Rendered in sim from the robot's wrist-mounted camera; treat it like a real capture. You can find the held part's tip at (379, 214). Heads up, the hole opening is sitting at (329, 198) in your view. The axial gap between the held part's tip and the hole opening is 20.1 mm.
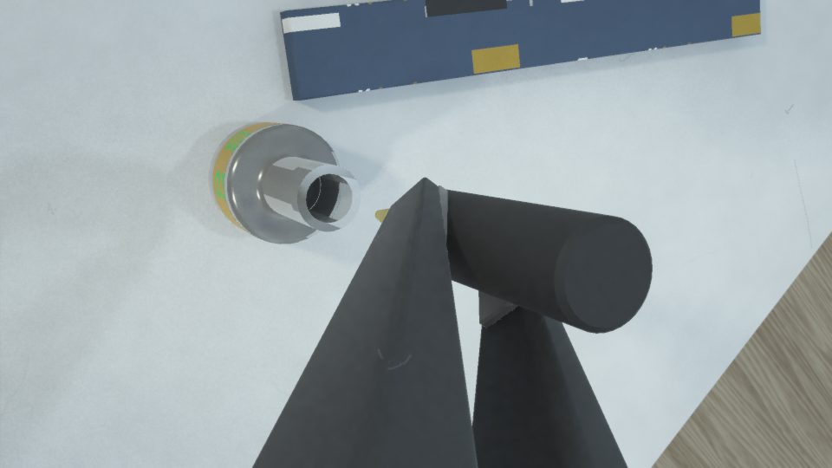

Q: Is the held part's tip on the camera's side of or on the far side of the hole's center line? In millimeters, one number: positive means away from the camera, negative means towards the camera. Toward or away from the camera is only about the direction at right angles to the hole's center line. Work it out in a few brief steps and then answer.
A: Leading end at (379, 214), hole at (329, 198)
Gap along the axis ≈ 20.1 mm
Pushed straight in, it lands at (347, 204)
Its miss has a component of 19.1 px away from the camera
Scale that way ≈ 3.71 px/mm
Offset = 19.1 / 3.71 = 5.1 mm
So: 5.1
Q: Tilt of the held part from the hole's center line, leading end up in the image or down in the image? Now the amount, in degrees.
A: Down, 1 degree
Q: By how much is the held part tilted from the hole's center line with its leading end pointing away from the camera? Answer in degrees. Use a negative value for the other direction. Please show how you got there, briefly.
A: If it were straight, the held part would be seen about 25° from end-on
It's seen about 22° from end-on
Its rear end leans 25 - 22 = 3° towards the camera, so its leading end points away from the camera
So: 3
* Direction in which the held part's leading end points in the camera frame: [-0.40, -0.12, 0.91]
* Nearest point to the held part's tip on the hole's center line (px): (360, 208)
